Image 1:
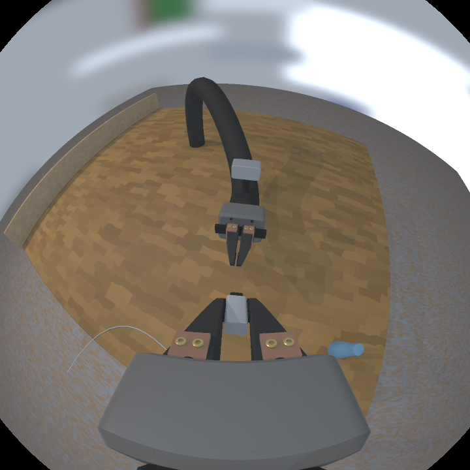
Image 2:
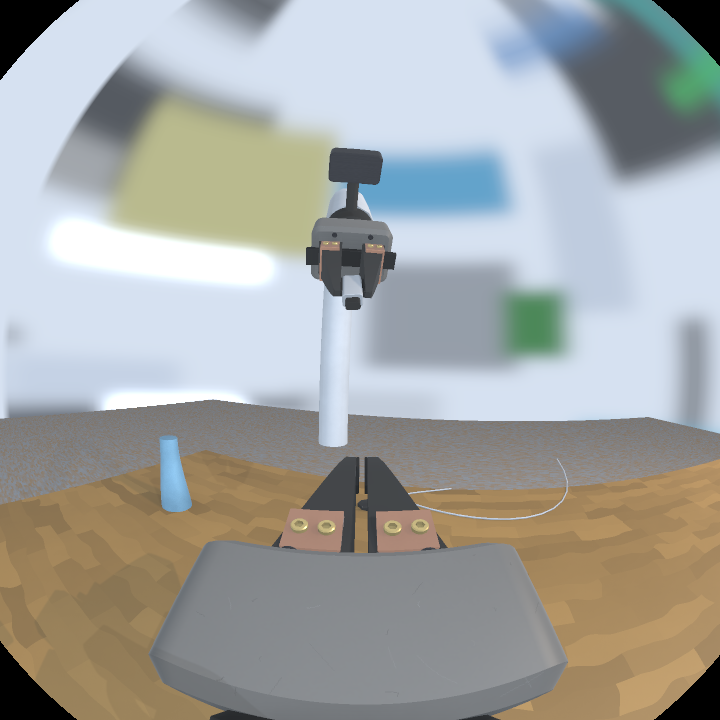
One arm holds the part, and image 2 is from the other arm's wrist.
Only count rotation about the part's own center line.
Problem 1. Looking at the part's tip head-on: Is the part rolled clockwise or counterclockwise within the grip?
Counterclockwise
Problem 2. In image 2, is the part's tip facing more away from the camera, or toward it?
Toward
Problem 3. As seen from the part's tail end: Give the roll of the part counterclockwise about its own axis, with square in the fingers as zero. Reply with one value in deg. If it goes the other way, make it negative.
-6.6
